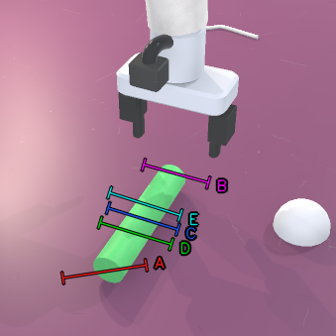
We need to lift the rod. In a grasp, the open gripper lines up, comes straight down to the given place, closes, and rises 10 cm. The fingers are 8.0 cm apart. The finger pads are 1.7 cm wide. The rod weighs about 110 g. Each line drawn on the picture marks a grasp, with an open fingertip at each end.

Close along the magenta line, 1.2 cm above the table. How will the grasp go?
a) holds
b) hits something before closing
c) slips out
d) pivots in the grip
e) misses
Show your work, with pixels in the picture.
Open fingertips: (143, 164) and (208, 182)
Way in: clear.
Between the pads: nothing. They close 0.2 cm to the side of it.
Answer: e
